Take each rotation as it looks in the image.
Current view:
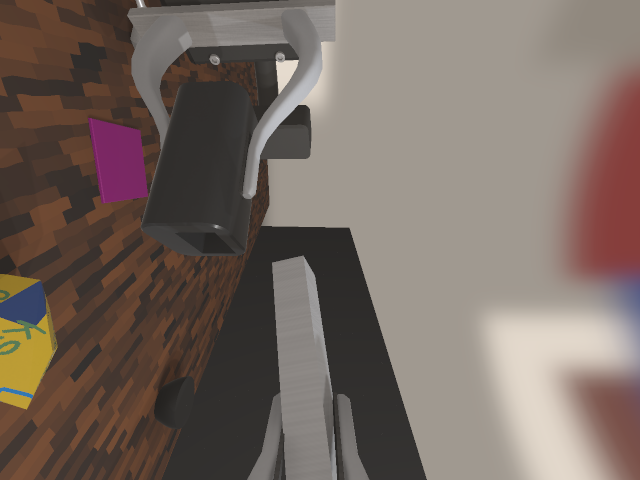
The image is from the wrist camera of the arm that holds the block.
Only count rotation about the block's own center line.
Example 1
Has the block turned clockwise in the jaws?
No

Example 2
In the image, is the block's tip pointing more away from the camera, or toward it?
Away

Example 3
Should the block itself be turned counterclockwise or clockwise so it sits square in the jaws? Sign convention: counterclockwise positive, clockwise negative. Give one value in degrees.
-13
